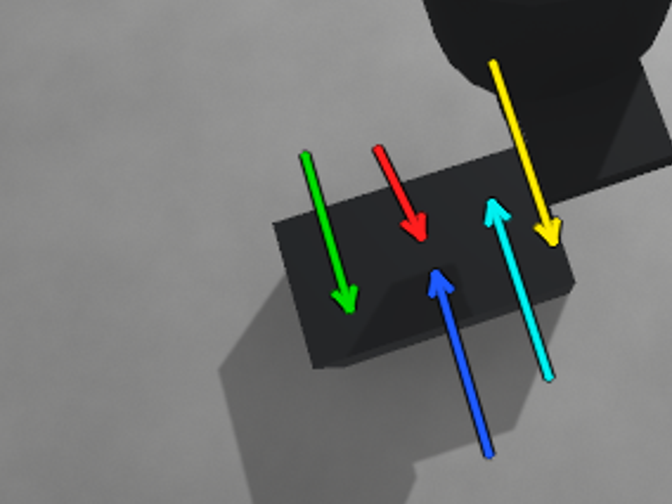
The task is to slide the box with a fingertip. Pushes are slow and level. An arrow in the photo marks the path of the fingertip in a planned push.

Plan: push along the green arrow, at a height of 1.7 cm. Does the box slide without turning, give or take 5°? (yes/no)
no
